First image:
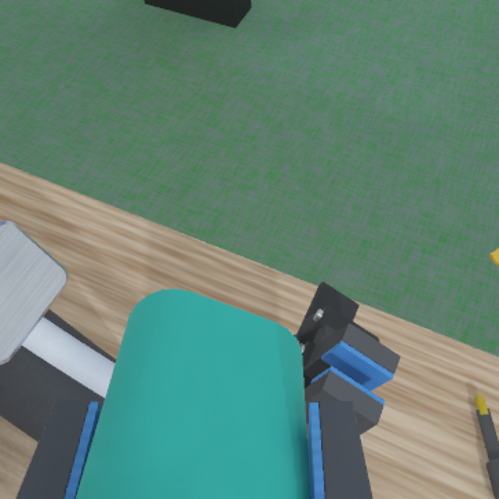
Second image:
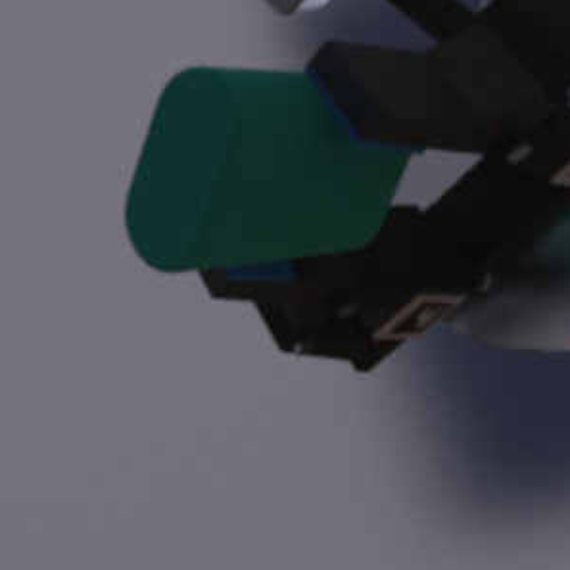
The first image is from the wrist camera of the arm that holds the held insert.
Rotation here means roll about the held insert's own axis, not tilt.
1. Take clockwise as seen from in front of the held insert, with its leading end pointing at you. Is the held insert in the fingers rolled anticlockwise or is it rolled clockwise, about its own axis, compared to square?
anticlockwise
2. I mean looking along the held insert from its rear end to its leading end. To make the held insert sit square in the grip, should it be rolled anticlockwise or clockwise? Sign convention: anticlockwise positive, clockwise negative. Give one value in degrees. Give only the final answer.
22
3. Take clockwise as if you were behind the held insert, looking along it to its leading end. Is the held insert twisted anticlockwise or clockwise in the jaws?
clockwise
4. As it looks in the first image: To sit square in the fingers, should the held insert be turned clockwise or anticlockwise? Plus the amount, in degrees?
anticlockwise, 22°
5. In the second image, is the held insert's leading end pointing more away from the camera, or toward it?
toward
